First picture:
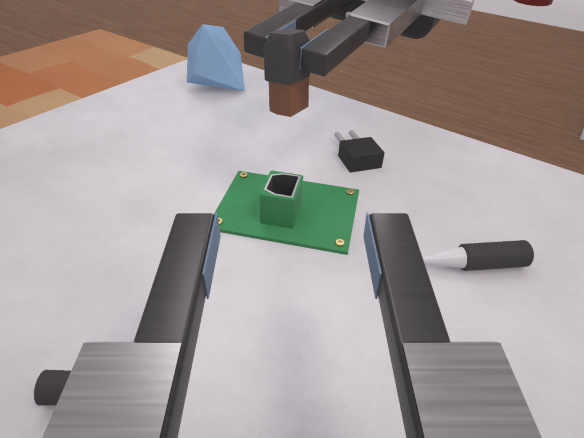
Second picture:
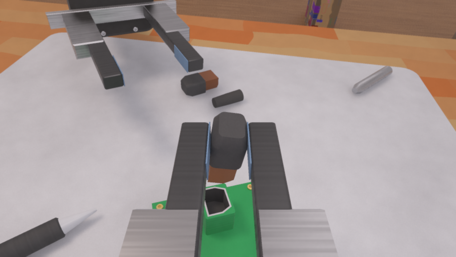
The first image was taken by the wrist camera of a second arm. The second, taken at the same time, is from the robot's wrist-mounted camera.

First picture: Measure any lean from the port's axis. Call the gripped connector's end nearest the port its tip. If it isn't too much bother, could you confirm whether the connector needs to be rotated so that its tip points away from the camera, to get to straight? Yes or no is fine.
Yes
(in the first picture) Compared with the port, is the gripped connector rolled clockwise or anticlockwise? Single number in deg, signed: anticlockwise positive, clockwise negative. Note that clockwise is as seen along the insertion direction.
-17
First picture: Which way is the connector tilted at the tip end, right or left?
Right
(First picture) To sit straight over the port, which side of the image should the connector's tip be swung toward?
Left
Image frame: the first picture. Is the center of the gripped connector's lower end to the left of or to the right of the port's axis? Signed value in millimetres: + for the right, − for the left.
2.0
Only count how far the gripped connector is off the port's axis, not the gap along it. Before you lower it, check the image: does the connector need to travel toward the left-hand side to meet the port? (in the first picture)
Yes
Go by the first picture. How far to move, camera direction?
7.9 mm toward the camera.
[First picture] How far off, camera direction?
7.9 mm too far from the camera.
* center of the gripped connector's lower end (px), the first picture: (287, 109)
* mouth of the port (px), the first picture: (282, 184)
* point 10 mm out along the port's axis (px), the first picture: (282, 169)
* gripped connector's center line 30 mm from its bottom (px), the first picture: (287, 50)
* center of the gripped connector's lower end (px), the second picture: (221, 168)
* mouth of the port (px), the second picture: (216, 199)
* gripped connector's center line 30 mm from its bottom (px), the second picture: (229, 136)
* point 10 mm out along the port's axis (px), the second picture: (216, 191)
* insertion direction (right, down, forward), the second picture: [-0.05, 0.74, 0.67]
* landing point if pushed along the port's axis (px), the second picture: (219, 210)
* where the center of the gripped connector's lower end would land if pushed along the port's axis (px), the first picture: (285, 176)
